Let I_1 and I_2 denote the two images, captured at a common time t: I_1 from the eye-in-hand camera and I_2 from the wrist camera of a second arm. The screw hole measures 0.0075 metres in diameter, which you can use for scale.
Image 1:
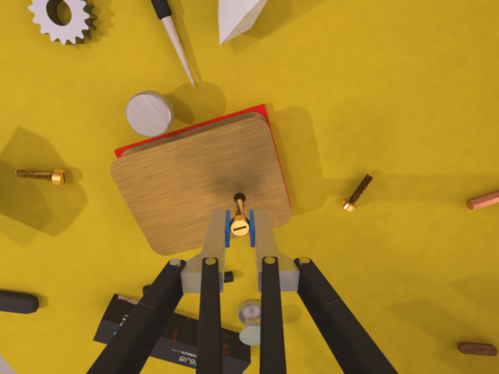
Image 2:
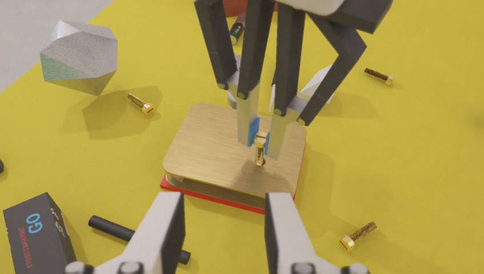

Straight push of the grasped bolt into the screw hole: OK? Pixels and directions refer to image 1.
Not yet. Shift the grasped bolt 3 mm towards the camera. Then guide it straight in.
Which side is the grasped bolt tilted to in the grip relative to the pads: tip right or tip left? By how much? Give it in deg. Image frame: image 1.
0 degrees
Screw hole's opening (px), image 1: [239, 198]
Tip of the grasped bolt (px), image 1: [239, 202]
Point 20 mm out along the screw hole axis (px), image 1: [239, 213]
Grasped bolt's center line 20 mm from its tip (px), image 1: [239, 218]
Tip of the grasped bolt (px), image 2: [258, 162]
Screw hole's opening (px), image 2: [260, 161]
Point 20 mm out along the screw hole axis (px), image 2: [262, 144]
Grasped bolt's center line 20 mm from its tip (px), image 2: [260, 146]
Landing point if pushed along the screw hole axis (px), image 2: [258, 163]
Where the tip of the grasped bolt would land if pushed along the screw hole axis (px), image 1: [239, 201]
